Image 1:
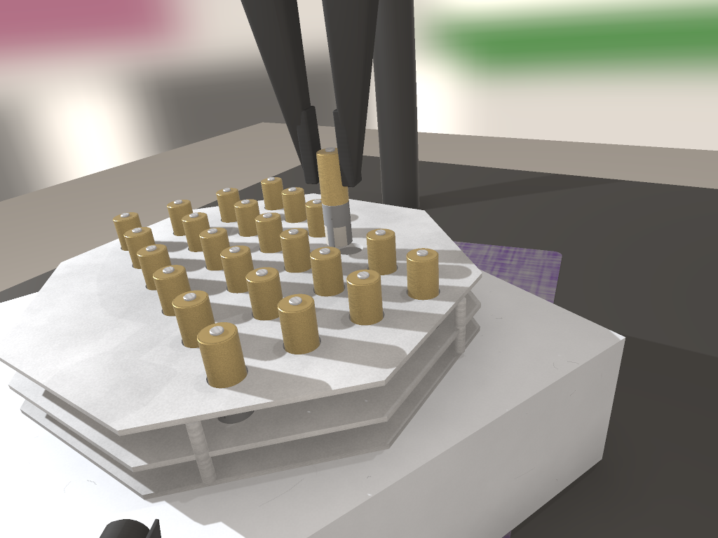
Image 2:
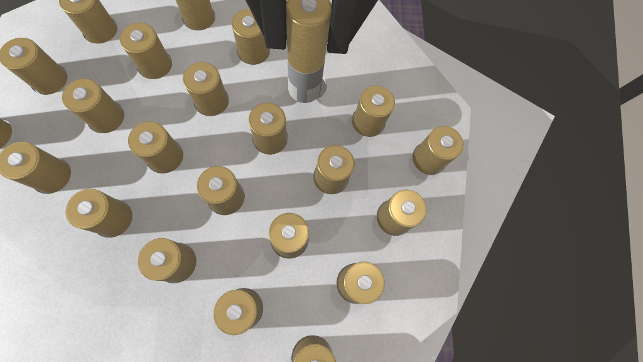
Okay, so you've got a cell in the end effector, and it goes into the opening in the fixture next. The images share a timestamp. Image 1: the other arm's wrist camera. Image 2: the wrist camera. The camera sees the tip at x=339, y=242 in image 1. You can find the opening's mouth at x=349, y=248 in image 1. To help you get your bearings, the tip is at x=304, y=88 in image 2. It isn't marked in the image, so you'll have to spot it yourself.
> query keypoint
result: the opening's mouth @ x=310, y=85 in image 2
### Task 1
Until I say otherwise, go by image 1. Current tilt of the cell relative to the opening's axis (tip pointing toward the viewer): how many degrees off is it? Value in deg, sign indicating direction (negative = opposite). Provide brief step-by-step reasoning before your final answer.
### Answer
If it were straight, the cell would be seen about 66° from end-on
It's seen about 66° from end-on
Its rear end leans 66 - 66 = 0°
Final answer: 0
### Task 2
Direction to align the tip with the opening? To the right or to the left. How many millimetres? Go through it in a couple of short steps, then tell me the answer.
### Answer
Tip at x=339, y=242, opening at x=349, y=248
Gap along the axis ≈ 6.1 mm
Pushed straight in, it lands at x=340, y=252
Its miss has a component of 8.9 px to the left
Scale that way ≈ 1.81 px/mm
Offset = 8.9 / 1.81 = 4.9 mm
Final answer: Right, 4.9 mm
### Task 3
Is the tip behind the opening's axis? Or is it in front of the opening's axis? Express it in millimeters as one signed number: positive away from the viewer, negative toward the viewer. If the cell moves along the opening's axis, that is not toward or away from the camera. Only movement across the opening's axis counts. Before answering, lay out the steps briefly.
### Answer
Image 1: tip at x=339, y=242, opening at x=349, y=248
Image 2: tip at x=304, y=88, opening at x=310, y=85
Let g be the gap along the axis, d the offset away from image 1's camera, and s the offset to the right in image 1
s ≈ -4.9 mm
In image 1 it looks 4.0 mm out along the axis: 0.91 g + 0.42 d = 4.0
In image 2 it looks -2.3 mm across the axis (right is positive): -0.51 d + 0.86 s = -2.3
Solving: g = 6.1 mm, d = -3.8 mm
Final answer: -3.8
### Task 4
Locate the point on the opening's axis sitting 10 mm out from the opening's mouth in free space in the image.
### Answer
x=347, y=232
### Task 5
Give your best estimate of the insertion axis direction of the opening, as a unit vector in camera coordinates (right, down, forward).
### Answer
[0.07, 0.89, 0.45]
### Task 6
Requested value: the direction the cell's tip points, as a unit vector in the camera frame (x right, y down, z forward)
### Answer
[0.07, 0.89, 0.45]
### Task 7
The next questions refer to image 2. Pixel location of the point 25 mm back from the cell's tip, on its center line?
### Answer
x=306, y=54
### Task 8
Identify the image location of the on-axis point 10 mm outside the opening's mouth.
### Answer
x=311, y=72
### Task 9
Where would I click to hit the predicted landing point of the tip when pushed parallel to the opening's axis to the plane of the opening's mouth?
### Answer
x=304, y=95
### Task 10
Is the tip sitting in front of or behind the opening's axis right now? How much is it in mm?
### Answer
In front, 5.7 mm
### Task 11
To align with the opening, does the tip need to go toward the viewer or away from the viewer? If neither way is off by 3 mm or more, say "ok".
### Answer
Away
